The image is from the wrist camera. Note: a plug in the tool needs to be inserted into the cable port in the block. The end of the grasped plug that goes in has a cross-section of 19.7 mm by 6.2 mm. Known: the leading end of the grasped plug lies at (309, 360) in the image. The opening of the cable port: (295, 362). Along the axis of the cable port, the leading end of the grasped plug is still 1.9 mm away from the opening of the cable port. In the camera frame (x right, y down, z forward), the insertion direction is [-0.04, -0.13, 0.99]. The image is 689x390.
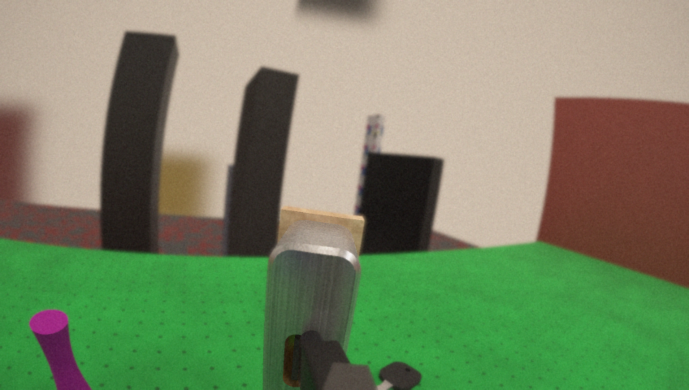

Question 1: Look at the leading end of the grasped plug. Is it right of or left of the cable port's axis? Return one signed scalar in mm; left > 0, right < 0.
-3.8
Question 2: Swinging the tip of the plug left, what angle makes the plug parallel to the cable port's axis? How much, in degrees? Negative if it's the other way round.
-13
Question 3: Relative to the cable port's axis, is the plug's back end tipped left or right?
right
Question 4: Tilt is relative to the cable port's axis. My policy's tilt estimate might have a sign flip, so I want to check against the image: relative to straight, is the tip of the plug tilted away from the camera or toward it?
The tip is tilted away from the camera.
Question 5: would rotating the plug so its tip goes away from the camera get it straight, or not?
no
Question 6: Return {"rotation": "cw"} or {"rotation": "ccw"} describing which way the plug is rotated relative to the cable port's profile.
{"rotation": "ccw"}
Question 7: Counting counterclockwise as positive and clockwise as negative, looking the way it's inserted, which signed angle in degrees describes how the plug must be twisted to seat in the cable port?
-3°
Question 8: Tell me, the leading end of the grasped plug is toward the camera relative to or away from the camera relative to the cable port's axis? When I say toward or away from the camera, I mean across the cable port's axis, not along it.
toward
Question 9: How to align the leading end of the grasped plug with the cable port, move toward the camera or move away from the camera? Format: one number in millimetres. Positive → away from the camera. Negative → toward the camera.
3.2
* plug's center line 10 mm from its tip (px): (317, 382)
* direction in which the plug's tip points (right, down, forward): [-0.28, -0.06, 0.96]
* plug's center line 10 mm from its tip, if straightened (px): (307, 385)
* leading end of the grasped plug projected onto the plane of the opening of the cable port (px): (310, 356)
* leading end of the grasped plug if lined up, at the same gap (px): (294, 366)
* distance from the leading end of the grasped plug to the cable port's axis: 4.9 mm
